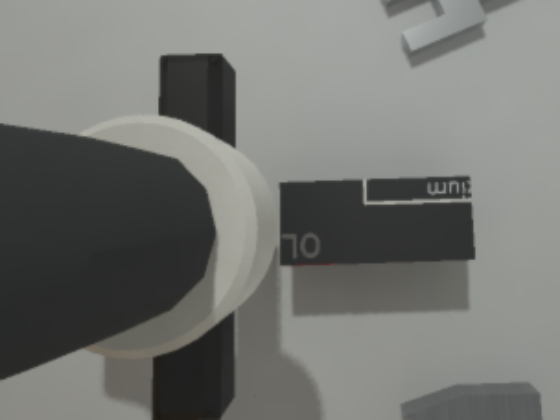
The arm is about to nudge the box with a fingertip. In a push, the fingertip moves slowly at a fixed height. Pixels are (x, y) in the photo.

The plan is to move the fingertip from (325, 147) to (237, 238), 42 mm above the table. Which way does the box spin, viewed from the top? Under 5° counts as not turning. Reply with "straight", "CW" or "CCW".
CCW
